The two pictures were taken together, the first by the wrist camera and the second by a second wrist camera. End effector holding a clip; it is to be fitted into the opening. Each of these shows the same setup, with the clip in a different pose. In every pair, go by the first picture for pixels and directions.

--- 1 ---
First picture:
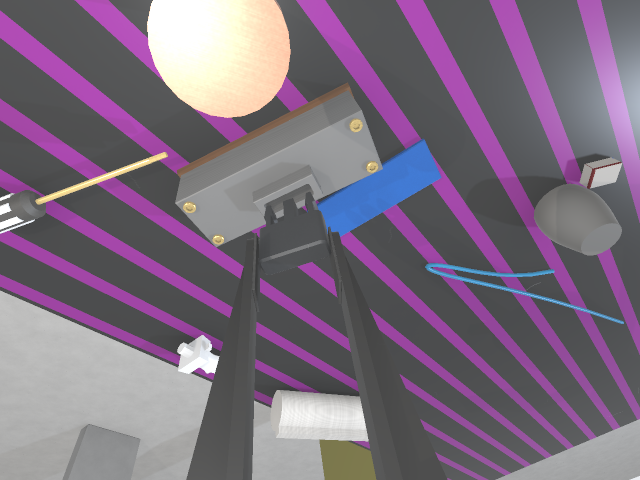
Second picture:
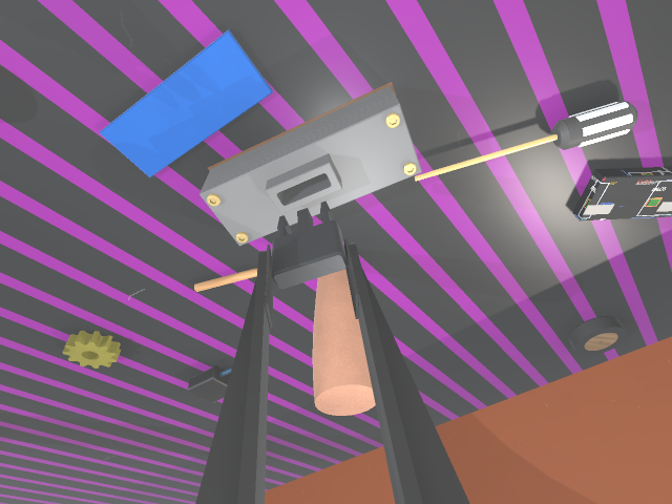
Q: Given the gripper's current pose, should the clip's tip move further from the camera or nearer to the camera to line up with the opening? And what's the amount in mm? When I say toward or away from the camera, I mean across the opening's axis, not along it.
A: Further, 6 mm
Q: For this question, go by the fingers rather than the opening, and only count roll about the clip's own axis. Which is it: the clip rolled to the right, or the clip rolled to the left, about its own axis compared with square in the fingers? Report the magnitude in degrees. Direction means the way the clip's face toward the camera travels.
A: Left, 17°
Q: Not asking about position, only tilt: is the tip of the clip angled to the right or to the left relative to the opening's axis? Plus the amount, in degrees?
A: Right, 3°
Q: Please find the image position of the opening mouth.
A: (289, 199)

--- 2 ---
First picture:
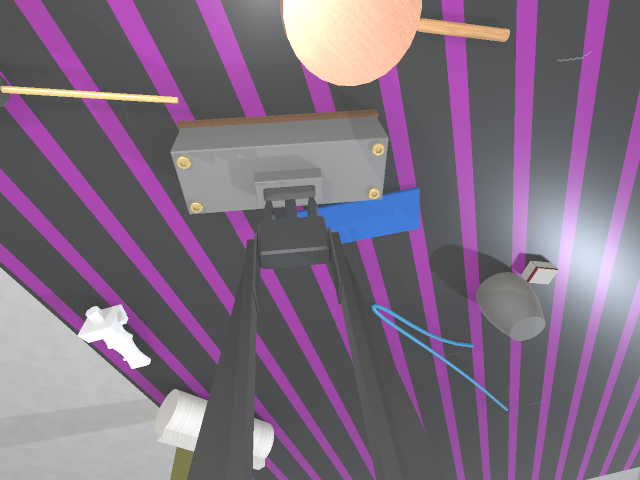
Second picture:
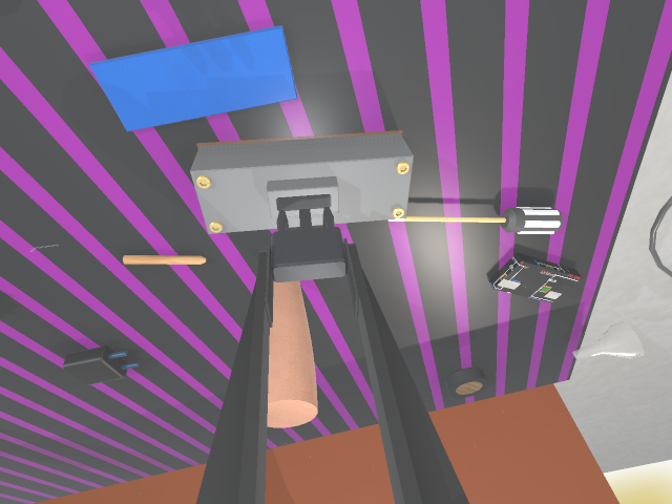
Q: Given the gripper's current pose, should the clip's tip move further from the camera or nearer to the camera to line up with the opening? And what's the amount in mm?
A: 0 mm
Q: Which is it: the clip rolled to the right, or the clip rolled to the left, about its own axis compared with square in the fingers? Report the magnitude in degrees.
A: 0°
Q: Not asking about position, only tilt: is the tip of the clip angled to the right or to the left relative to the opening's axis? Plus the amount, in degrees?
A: 0°
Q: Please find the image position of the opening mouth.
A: (289, 193)

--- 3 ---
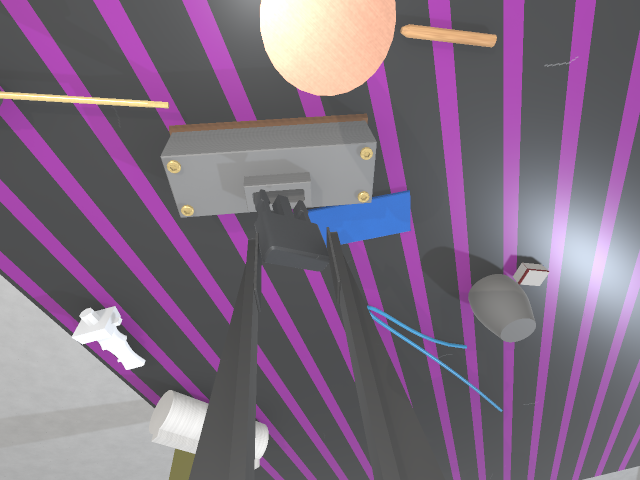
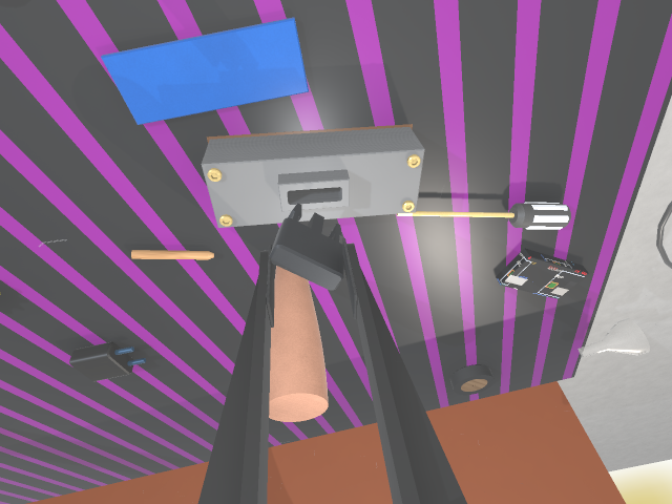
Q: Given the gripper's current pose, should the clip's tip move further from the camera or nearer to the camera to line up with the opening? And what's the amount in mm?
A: Further, 6 mm
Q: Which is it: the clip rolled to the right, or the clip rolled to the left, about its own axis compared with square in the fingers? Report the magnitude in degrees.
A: Right, 31°
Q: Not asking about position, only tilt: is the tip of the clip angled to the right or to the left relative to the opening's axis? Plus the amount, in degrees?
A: Left, 10°
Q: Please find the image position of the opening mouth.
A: (278, 197)

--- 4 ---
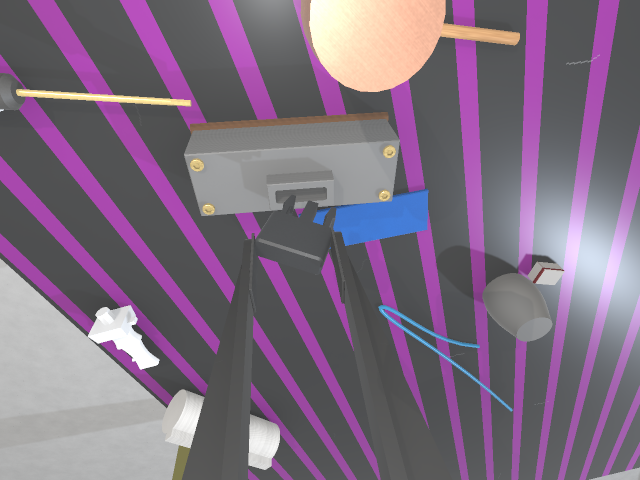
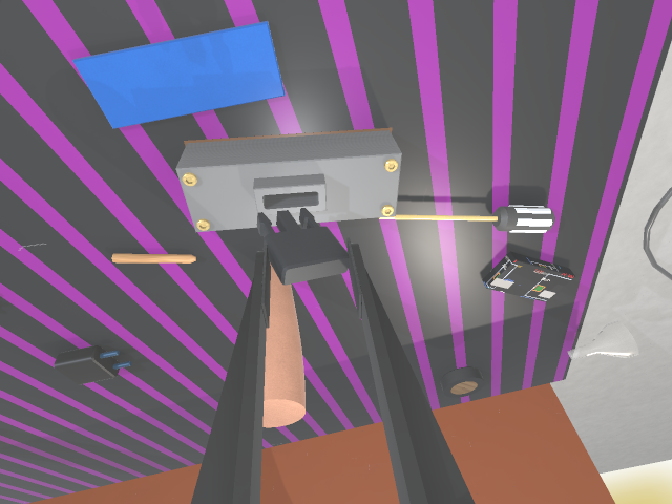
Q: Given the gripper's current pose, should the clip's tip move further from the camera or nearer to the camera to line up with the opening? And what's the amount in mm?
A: 0 mm
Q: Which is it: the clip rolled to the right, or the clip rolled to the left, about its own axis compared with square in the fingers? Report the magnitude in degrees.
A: Right, 12°
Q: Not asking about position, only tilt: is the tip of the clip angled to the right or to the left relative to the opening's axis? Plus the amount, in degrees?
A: Right, 20°
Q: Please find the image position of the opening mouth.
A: (301, 195)
